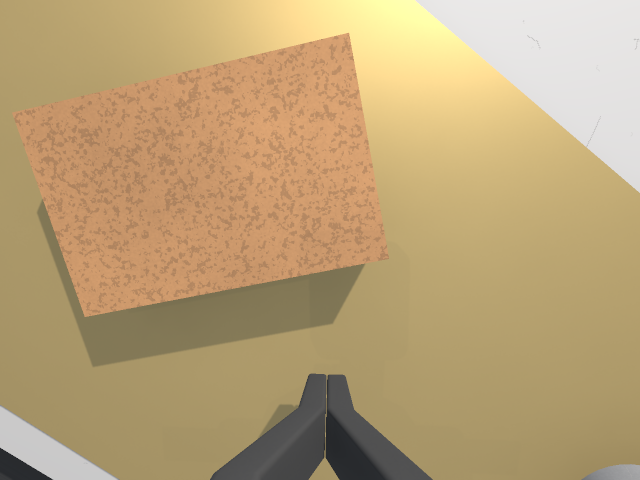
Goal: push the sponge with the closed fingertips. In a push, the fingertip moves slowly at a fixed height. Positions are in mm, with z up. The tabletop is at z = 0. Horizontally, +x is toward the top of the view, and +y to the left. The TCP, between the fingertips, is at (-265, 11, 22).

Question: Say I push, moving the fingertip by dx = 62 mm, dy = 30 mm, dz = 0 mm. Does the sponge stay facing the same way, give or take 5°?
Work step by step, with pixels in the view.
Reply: The push goes from (326, 398) to (230, 217).
In the view, it goes mostly up.
The center of mass is at (218, 184). Projected to the push's height, it's at (210, 186).
The push's line passes through the center of mass.
Pushing up, through the center of mass, slides it with almost no turn.
Answer: Yes.

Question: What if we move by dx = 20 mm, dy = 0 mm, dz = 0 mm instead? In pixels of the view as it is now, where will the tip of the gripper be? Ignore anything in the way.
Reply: (326, 344)

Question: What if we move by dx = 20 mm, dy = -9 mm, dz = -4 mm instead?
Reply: (355, 338)

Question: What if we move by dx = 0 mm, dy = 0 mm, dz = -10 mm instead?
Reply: (326, 382)
